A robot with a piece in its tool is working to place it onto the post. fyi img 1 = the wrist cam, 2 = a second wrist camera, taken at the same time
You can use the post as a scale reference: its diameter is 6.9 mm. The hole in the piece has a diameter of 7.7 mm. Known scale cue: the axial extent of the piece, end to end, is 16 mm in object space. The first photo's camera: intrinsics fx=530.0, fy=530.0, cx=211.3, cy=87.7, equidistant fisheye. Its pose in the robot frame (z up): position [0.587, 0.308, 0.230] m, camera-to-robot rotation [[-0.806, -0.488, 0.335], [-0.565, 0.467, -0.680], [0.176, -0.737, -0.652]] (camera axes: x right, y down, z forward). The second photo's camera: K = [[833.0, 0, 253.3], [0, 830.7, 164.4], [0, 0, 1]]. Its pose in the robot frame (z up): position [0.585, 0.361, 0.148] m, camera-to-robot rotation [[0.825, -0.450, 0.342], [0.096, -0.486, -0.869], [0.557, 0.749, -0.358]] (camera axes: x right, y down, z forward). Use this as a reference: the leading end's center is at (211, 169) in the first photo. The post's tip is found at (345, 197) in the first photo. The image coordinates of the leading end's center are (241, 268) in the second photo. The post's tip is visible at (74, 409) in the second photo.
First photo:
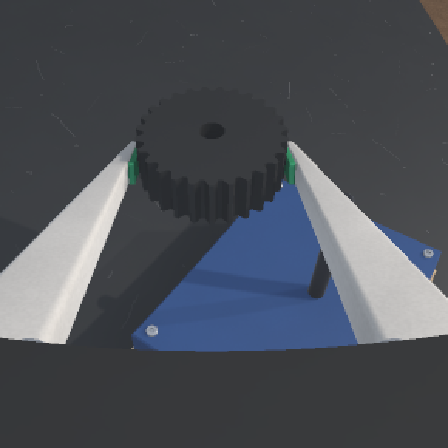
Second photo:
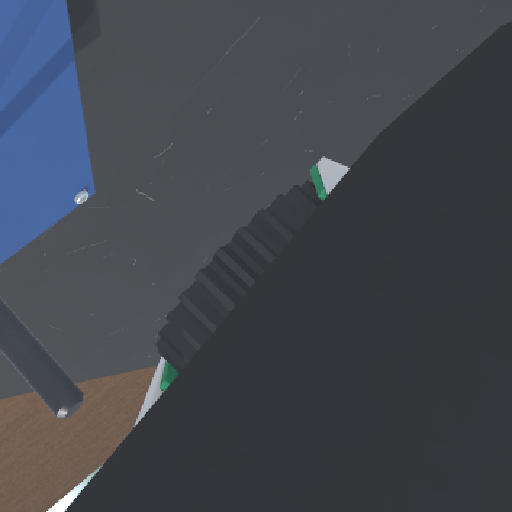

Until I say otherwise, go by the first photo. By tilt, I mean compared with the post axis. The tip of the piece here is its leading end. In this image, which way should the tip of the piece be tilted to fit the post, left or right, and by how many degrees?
Left, 1.6 degrees

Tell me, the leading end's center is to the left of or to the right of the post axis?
left
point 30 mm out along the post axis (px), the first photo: (365, 125)
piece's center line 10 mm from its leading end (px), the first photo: (211, 145)
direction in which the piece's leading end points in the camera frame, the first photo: [0.00, 0.81, 0.58]
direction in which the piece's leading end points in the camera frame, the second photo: [-0.71, -0.63, 0.29]
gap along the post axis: 4.9 mm
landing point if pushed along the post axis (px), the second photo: (224, 251)
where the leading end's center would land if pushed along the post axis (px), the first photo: (211, 180)

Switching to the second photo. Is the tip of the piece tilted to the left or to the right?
The tip is tilted to the left.

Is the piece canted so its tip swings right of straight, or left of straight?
Left
